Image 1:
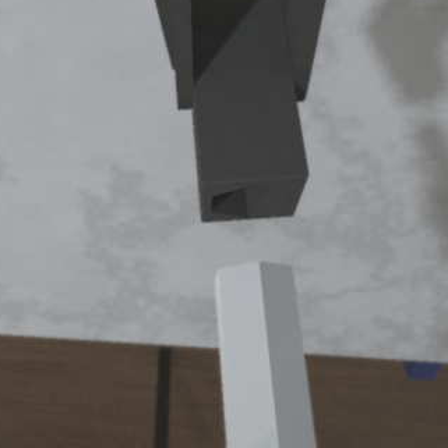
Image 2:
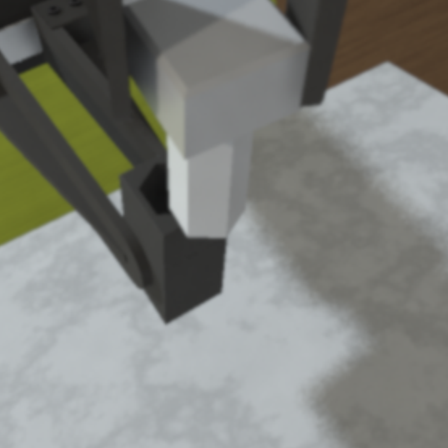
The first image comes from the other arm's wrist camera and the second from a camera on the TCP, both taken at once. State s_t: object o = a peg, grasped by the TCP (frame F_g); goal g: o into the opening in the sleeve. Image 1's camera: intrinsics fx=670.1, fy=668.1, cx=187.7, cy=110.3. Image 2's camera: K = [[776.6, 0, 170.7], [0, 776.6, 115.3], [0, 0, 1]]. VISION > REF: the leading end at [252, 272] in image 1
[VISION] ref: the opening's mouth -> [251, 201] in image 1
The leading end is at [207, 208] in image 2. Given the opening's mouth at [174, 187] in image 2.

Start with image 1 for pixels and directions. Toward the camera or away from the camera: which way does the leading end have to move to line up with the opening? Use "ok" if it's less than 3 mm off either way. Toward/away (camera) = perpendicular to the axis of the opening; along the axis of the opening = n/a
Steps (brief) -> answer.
Image 1: leading end at [252, 272], opening at [251, 201]
Image 2: leading end at [207, 208], opening at [174, 187]
Let g be the gap along the axis, d the offset away from image 1's camera, and s the offset to the right in image 1
s ≈ -1.3 mm
In image 1 it looks 13.0 mm out along the axis: 0.94 g + 0.34 d = 13.0
In image 2 it looks -4.3 mm out along the axis: 0.56 g - 0.66 d + 0.5 s = -4.3
Solving: g = 9.1 mm, d = 13.2 mm
=> Toward
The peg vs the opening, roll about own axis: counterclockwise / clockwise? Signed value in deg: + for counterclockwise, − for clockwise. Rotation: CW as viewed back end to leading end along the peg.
-4
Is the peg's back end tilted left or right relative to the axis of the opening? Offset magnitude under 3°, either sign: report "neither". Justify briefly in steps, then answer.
Leading end at [252, 272]
20 mm back along its center line: [264, 387]
If it were straight, that would be at [266, 387]
The difference has a component of 1.7 px left
At about 5.82 px/mm, that's 1.7 / 5.82 = 0.3 mm
Its back end leans asin(0.3 / 20) = 1° that way, so its leading end points right
=> neither
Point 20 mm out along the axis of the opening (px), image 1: [265, 318]
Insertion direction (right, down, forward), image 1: [-0.07, -0.88, 0.47]
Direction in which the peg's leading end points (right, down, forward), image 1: [-0.06, -0.88, 0.47]
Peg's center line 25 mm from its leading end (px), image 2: [210, 135]
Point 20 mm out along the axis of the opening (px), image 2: [173, 133]
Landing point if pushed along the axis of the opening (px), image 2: [206, 231]
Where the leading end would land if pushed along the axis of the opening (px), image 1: [247, 226]
